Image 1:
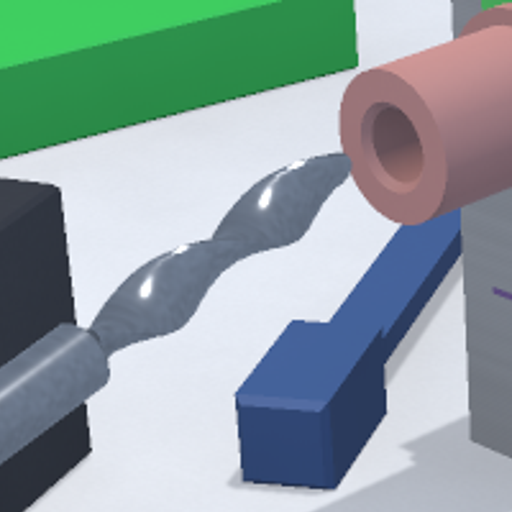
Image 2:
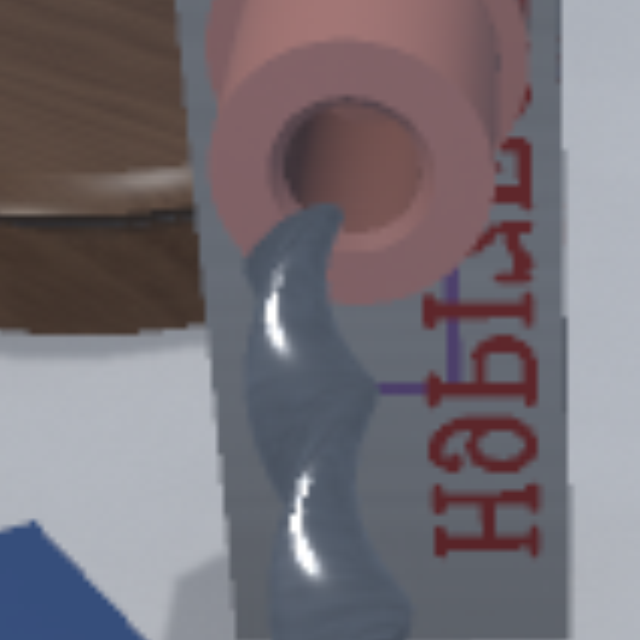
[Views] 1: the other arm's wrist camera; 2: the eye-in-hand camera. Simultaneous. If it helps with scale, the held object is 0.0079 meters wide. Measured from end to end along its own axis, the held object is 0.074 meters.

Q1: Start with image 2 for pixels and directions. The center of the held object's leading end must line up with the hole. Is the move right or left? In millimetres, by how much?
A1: 3.0 mm right
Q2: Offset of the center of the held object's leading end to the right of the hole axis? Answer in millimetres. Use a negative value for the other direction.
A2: -3.0
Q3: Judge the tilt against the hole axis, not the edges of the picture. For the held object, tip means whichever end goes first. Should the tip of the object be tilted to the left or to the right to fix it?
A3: The tip should be tilted to the right.
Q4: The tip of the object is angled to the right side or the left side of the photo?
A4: It is angled to the left side.
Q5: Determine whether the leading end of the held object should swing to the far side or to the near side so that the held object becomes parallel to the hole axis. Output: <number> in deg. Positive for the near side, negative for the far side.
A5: -8
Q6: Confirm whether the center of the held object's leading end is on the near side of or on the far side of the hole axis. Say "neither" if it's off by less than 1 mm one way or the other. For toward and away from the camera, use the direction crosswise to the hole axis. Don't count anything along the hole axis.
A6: far side
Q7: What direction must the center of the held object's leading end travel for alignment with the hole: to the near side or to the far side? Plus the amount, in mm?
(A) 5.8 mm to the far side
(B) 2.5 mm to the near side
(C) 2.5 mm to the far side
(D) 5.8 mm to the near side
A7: B
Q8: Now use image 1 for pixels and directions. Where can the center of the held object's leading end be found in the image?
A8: (332, 171)
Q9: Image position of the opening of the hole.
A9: (391, 147)
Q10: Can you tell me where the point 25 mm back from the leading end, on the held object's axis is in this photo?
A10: (186, 278)
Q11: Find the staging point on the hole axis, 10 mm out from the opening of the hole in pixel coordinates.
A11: (325, 172)
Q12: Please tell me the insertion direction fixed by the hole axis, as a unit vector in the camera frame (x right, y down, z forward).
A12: [0.72, -0.39, 0.58]
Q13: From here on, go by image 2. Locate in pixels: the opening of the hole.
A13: (351, 175)
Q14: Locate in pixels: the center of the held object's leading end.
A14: (292, 243)
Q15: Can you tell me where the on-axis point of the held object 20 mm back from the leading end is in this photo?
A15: (319, 443)
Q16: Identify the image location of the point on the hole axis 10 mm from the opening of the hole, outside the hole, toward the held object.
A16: (342, 243)
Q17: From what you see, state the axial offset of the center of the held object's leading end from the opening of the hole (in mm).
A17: 6.0
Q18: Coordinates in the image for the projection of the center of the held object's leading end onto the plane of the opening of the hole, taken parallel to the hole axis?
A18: (299, 203)
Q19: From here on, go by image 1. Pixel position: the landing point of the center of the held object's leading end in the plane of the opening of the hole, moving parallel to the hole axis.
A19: (372, 156)
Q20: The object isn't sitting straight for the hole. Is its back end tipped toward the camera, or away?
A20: Toward
